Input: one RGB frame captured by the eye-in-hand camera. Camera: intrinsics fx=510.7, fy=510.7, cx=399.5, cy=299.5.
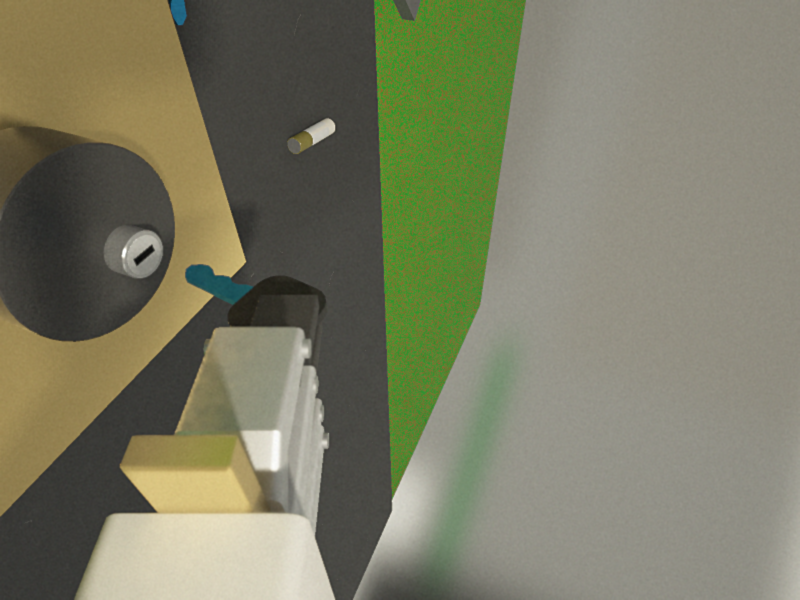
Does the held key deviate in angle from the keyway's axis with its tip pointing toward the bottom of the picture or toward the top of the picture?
up
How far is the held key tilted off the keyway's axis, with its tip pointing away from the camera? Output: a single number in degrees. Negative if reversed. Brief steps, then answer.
If it were straight, the held key would be seen about 51° from end-on
It's seen about 46° from end-on
Its rear end leans 51 - 46 = 5° nearer to the camera, so its tip points further from the camera
Final answer: 5
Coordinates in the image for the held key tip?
(189, 269)
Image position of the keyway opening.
(144, 255)
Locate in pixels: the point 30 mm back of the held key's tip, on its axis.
(254, 300)
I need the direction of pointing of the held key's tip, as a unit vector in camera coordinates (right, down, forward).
[-0.85, -0.35, 0.38]
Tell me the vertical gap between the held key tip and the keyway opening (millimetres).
20.1 mm
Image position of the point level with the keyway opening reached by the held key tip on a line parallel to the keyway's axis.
(144, 254)
